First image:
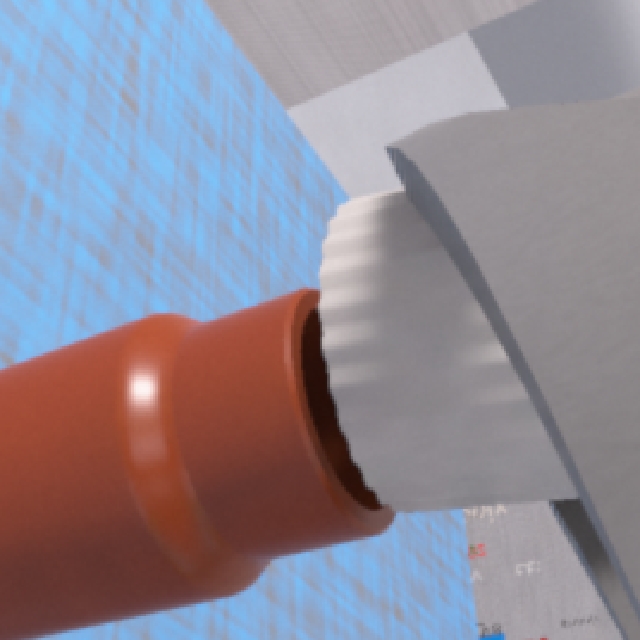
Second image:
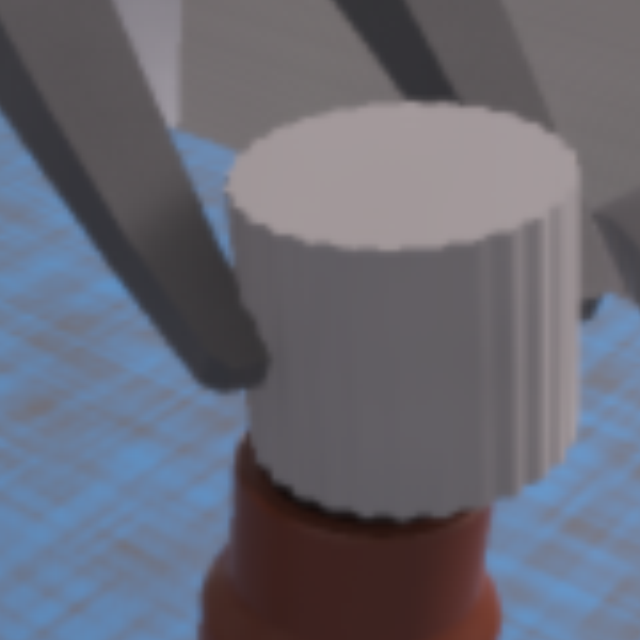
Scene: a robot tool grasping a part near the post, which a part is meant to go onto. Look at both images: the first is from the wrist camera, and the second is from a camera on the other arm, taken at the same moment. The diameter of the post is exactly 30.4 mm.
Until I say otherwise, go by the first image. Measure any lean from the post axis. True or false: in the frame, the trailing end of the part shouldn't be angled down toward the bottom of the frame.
True
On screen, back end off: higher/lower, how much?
Lower, 8°
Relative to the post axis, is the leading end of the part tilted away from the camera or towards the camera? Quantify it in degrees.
1 degree away
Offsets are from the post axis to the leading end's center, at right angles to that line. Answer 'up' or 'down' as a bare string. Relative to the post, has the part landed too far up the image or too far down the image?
up
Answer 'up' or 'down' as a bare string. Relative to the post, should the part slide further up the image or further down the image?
down
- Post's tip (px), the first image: x=350, y=406
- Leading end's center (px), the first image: x=383, y=353
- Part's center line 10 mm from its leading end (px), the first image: x=467, y=340
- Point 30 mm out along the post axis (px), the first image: x=605, y=333
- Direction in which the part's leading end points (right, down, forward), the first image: [-0.86, 0.18, 0.48]
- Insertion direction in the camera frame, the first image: [-0.84, 0.31, 0.45]
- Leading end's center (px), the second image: x=413, y=422
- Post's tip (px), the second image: x=366, y=460
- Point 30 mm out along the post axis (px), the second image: x=389, y=227
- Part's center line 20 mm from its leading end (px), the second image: x=406, y=265
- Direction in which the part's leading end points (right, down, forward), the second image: [0.08, 0.84, 0.54]
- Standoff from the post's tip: 5.8 mm
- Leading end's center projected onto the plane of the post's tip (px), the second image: x=408, y=464
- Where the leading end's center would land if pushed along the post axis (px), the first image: x=339, y=367
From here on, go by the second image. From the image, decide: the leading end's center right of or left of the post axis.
Right
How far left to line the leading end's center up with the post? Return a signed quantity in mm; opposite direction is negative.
4.8
